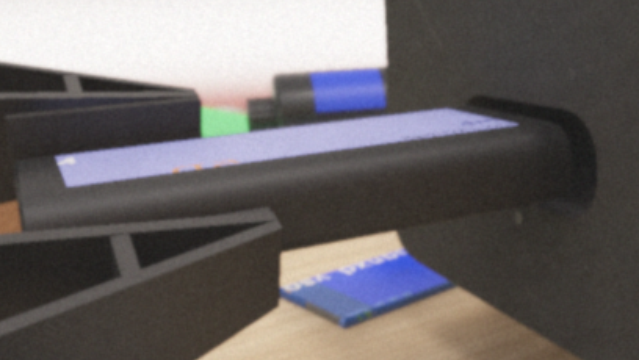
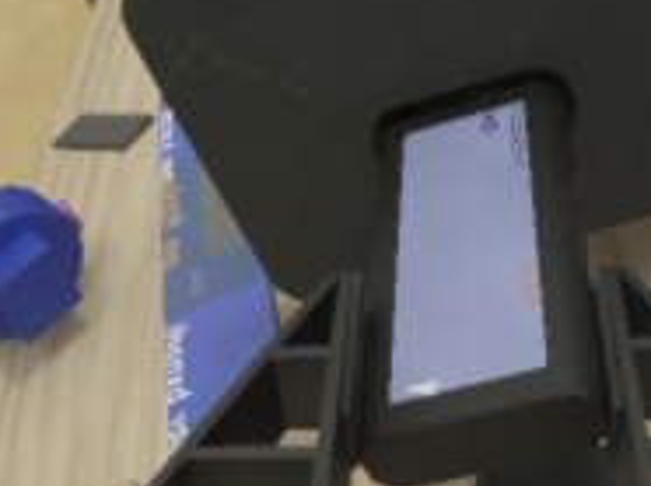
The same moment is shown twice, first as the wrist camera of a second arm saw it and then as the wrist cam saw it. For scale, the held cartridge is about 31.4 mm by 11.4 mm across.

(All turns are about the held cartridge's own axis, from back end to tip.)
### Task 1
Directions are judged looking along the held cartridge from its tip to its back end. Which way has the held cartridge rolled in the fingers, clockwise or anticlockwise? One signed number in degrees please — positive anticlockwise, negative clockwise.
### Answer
-17
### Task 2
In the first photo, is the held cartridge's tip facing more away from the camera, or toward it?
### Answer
away
